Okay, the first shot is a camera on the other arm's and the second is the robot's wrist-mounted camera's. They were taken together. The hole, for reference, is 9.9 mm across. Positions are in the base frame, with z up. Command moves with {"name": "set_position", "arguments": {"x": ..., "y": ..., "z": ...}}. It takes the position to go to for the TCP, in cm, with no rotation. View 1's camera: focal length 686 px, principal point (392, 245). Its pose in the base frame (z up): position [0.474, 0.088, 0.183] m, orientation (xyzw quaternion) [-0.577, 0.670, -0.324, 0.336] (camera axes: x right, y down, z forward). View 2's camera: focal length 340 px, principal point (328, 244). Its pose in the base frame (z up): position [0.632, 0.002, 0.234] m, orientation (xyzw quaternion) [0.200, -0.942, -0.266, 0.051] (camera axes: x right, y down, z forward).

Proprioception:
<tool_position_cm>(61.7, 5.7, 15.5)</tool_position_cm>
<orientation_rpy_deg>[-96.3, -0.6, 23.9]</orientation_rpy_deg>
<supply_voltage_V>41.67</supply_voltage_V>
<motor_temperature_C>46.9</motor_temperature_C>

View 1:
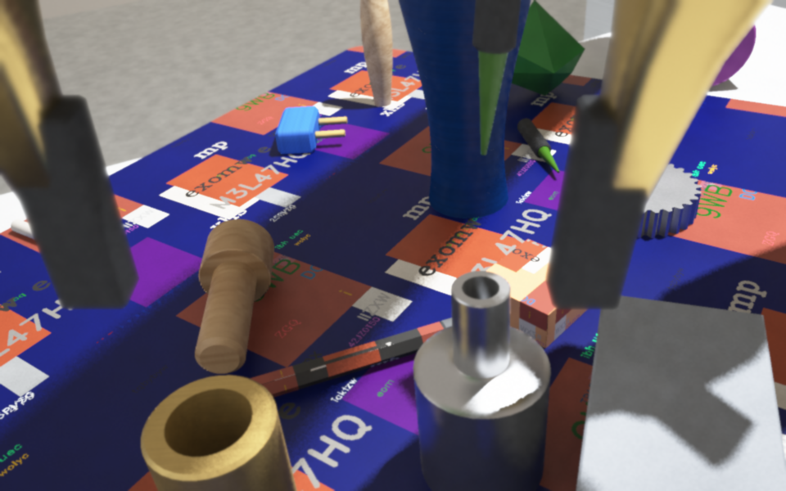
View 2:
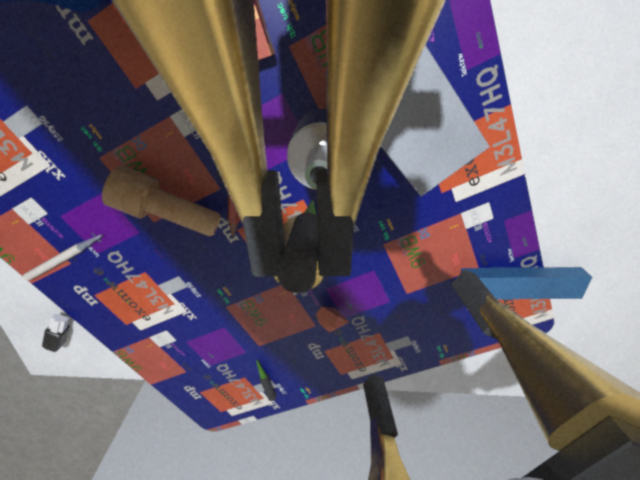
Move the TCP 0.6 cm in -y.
{"name": "set_position", "arguments": {"x": 61.7, "y": 5.1, "z": 15.5}}
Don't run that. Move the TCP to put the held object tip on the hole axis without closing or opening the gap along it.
{"name": "set_position", "arguments": {"x": 61.4, "y": 5.8, "z": 15.5}}
